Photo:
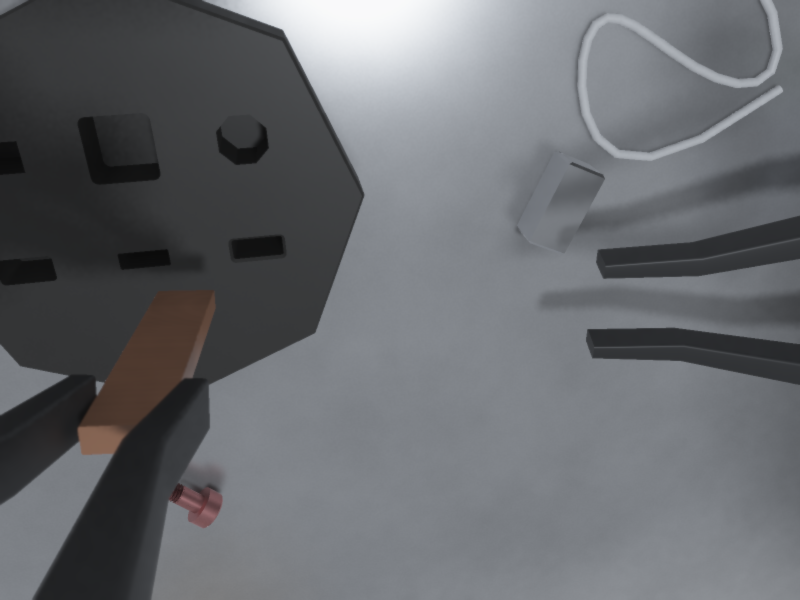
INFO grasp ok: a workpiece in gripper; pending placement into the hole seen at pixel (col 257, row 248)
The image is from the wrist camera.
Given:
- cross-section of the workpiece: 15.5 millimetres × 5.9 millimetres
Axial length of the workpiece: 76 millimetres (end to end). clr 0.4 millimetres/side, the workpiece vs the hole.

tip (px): (186, 300)
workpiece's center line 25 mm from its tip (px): (171, 333)
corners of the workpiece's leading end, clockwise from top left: (157, 290), (214, 289), (215, 309), (159, 310)
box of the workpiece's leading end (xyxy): [157, 289, 215, 310]
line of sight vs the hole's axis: 23 degrees
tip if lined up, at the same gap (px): (256, 293)
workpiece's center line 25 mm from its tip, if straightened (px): (177, 345)

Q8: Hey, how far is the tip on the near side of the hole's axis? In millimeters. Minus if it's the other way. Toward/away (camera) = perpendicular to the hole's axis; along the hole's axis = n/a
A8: -4.5

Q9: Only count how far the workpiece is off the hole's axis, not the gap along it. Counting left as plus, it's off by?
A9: 19.0 mm

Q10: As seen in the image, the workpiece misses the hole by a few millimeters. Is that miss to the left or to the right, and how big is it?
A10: To the left, 19.0 mm

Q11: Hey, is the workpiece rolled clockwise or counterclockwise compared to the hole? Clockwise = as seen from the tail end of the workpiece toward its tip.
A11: clockwise

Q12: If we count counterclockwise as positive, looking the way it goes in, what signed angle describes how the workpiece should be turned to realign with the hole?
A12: 4°

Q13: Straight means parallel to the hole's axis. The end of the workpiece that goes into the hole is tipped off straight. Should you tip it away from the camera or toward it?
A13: toward
